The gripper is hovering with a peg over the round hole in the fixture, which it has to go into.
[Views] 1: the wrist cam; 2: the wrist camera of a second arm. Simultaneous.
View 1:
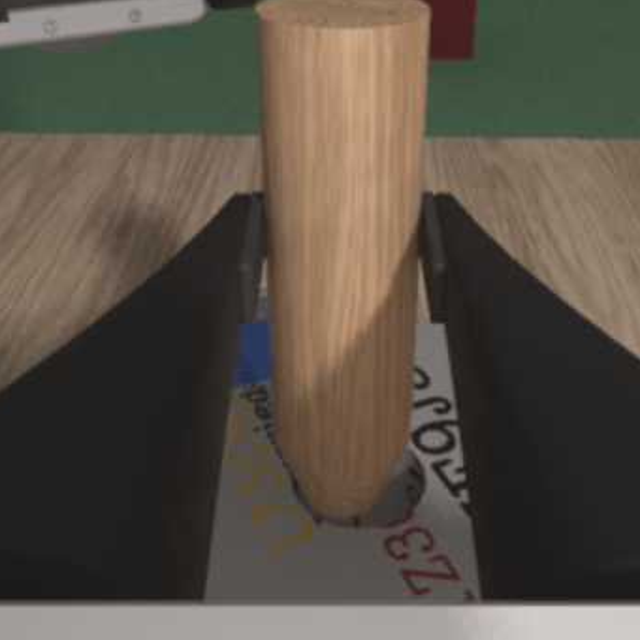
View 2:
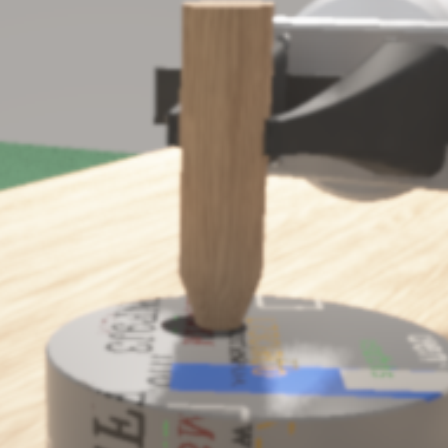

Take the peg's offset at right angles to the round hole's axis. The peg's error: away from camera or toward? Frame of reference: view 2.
Away from the camera.
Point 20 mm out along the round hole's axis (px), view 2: [206, 252]
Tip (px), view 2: [219, 323]
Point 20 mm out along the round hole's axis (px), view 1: [359, 383]
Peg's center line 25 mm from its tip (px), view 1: [342, 368]
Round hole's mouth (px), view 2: [203, 326]
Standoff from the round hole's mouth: 0 mm
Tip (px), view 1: [342, 492]
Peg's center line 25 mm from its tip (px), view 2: [221, 231]
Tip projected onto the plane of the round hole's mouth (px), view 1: [342, 493]
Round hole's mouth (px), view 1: [358, 477]
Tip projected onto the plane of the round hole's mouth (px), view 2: [219, 324]
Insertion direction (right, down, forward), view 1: [0.00, 0.88, 0.47]
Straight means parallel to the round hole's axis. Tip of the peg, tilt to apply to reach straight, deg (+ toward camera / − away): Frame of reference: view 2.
2°
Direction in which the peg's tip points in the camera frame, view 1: [0.00, 0.90, 0.45]
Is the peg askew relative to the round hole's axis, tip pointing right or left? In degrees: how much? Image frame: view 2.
Right, 1°
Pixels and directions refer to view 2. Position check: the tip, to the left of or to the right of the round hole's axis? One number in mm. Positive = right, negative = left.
4
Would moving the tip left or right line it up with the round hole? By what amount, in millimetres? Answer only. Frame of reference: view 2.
Left, 4 mm
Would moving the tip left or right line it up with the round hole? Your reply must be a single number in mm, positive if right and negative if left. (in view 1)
3
